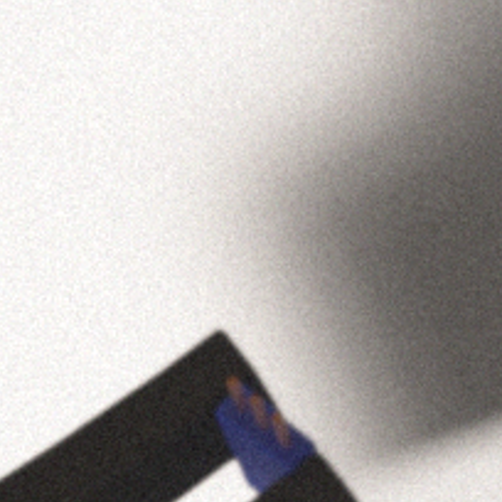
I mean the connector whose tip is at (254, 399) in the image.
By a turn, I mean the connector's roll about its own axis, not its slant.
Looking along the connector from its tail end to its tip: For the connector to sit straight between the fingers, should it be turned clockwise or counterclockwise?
counterclockwise
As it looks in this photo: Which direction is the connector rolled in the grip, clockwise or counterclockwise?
counterclockwise
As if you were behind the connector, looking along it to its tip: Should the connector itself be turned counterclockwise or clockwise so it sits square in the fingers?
counterclockwise
